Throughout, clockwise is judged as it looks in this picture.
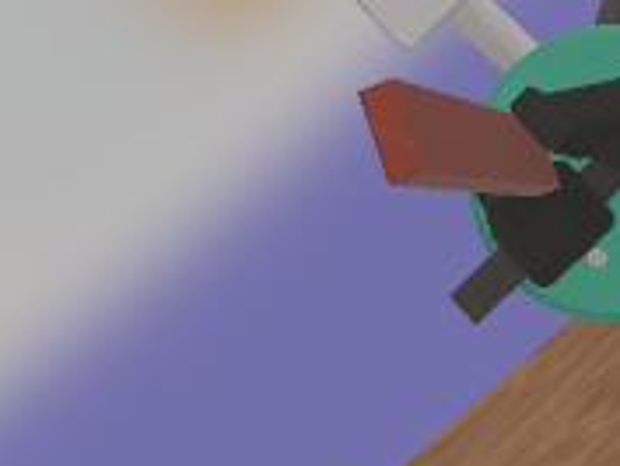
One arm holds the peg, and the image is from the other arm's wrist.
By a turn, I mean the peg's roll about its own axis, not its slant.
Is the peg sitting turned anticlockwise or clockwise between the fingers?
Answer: Clockwise
